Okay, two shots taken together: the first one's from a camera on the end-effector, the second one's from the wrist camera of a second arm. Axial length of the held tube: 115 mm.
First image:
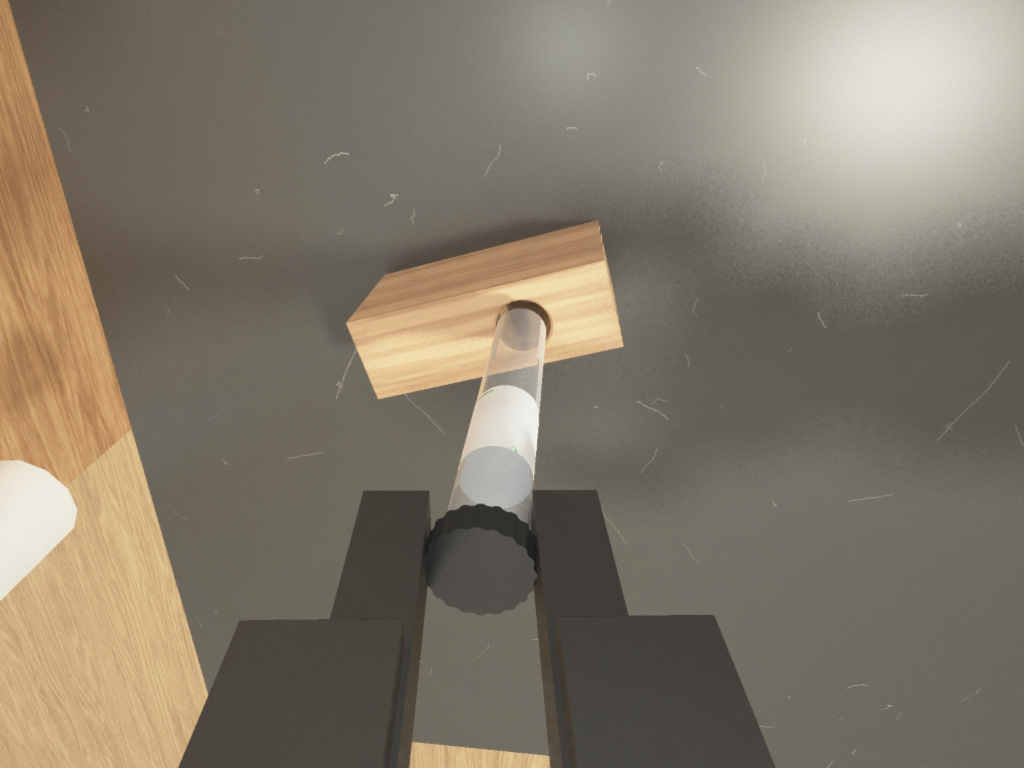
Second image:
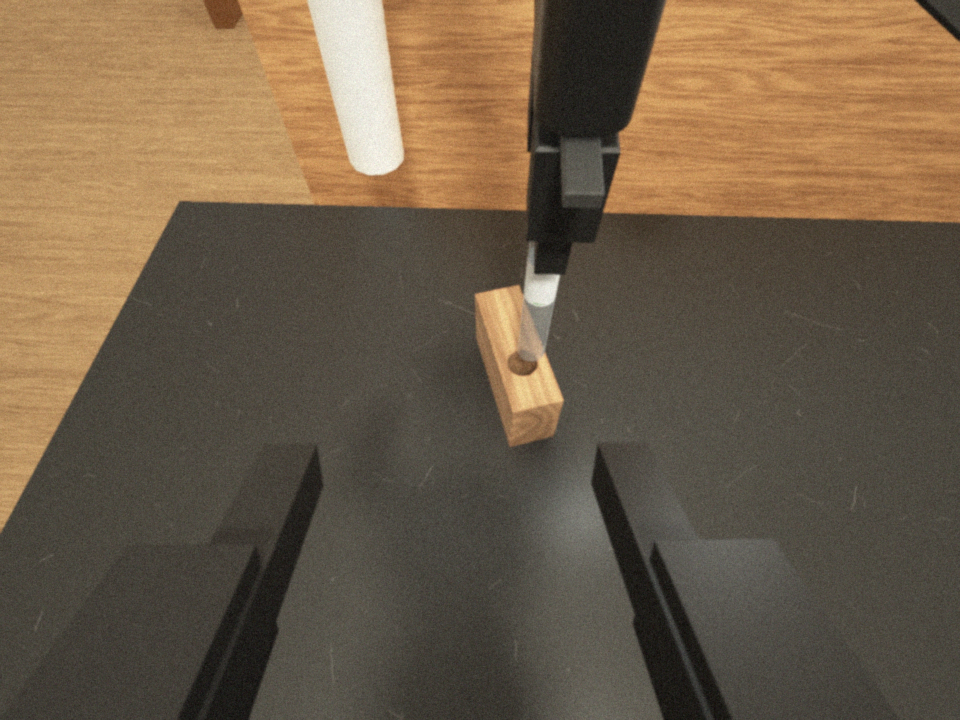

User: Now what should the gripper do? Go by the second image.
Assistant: Shift the held tube 4.5 mm to the left. Then slide it straight in.
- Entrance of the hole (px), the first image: [523, 326]
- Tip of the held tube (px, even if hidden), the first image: [521, 330]
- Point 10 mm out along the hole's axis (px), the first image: [521, 337]
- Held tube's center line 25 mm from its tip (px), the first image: [515, 361]
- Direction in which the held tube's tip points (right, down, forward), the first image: [0.09, -0.46, 0.89]
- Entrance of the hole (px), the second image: [522, 362]
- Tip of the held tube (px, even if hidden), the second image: [530, 350]
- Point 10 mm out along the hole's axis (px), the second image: [523, 353]
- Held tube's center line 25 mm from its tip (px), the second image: [534, 328]
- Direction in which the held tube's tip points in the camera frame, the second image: [0.00, 0.52, 0.85]
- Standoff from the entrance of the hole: 14.1 mm
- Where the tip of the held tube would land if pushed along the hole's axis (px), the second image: [529, 362]
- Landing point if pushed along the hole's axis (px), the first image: [523, 315]

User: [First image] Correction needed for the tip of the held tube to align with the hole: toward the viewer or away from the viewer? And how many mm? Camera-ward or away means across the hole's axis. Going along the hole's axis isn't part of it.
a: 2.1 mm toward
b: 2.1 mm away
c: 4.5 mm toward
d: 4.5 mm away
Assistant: d

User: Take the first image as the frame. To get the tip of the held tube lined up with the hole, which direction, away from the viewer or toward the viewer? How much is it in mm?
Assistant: Away, 4.5 mm
